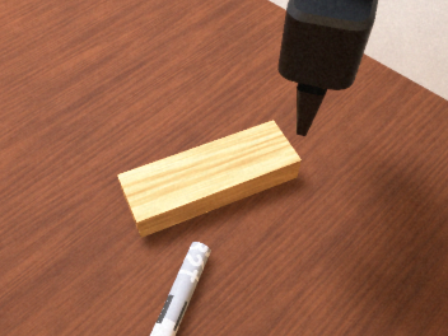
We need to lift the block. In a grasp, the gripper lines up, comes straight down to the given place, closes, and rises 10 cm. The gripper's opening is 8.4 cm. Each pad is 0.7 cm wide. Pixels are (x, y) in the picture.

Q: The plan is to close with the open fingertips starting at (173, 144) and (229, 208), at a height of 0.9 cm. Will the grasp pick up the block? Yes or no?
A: Yes
